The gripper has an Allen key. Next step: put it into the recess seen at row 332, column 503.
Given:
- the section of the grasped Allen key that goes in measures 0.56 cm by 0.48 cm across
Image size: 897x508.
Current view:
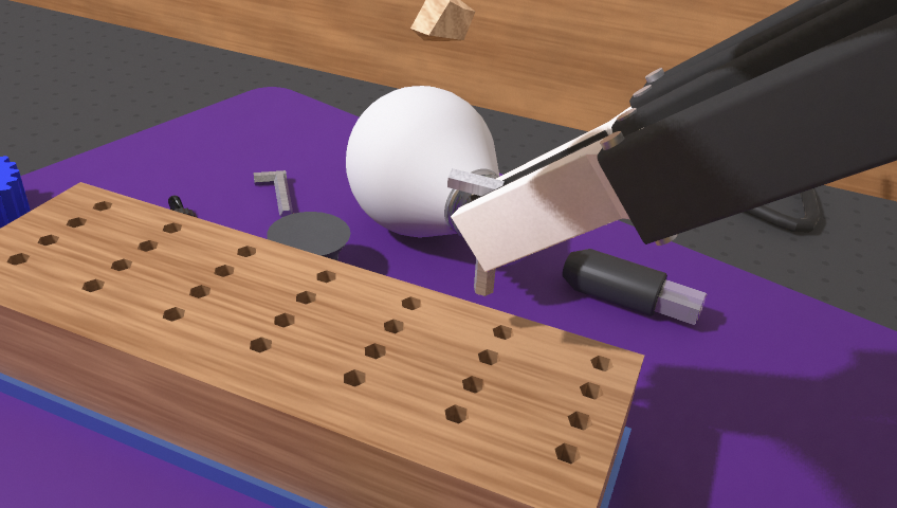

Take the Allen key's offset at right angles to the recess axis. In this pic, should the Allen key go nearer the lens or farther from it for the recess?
Nearer
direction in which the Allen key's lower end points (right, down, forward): [-0.05, 0.82, 0.56]
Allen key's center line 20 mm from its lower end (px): (489, 227)
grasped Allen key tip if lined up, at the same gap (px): (507, 297)
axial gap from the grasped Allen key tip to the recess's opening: 12.1 mm
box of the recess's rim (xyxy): [492, 325, 513, 339]

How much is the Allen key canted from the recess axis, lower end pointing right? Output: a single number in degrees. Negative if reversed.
1
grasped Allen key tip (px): (483, 290)
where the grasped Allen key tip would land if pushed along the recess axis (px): (479, 325)
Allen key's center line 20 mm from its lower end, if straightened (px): (490, 228)
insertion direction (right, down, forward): [-0.06, 0.82, 0.57]

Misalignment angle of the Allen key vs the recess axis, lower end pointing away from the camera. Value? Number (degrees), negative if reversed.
0

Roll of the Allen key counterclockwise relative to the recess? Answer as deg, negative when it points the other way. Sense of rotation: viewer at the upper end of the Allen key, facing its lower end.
-1

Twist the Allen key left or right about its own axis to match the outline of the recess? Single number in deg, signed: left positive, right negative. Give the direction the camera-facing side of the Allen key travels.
-1
